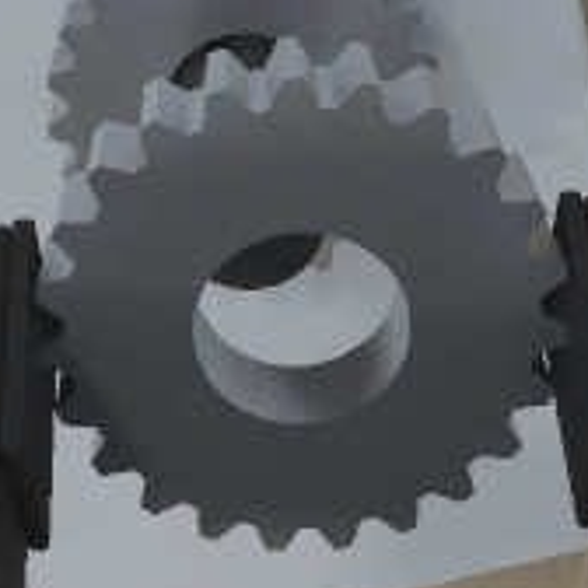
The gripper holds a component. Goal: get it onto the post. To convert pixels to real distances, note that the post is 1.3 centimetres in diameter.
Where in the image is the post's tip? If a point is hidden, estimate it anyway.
(249, 222)
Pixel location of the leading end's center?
(296, 277)
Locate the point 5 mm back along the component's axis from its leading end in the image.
(299, 306)
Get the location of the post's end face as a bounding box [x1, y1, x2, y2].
[173, 151, 325, 289]
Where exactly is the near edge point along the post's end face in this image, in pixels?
(243, 151)
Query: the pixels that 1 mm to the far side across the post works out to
10.7
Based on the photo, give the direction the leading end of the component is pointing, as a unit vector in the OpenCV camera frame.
[0.01, -0.41, 0.91]
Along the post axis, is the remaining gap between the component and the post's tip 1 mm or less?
no
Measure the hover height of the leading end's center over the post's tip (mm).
10.9
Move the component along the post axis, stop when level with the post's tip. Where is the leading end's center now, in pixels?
(290, 219)
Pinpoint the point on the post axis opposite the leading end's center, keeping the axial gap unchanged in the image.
(252, 279)
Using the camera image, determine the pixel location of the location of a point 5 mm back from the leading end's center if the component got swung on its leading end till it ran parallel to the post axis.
(299, 306)
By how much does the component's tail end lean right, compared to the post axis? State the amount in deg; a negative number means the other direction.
0
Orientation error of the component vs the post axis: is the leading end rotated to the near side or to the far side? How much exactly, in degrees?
0 degrees
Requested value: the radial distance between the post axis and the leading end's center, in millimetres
3.5
